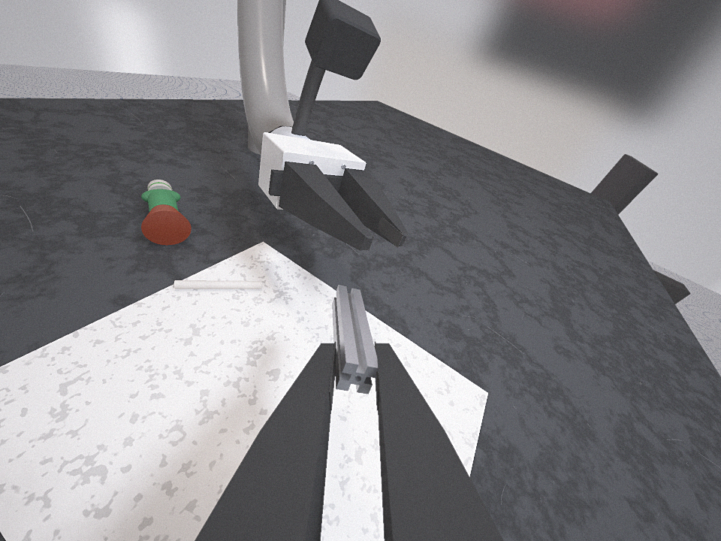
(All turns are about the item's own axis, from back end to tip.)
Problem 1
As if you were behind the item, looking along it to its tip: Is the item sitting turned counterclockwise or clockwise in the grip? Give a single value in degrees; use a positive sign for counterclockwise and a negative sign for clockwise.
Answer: -18
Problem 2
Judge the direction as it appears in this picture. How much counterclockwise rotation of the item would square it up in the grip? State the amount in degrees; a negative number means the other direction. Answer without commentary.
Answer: 18
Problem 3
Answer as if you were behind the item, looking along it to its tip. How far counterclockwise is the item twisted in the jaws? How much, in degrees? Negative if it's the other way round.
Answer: -18
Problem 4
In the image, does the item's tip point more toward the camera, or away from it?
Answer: away
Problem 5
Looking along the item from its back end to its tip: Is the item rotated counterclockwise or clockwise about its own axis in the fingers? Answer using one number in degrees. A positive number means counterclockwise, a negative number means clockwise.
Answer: -18
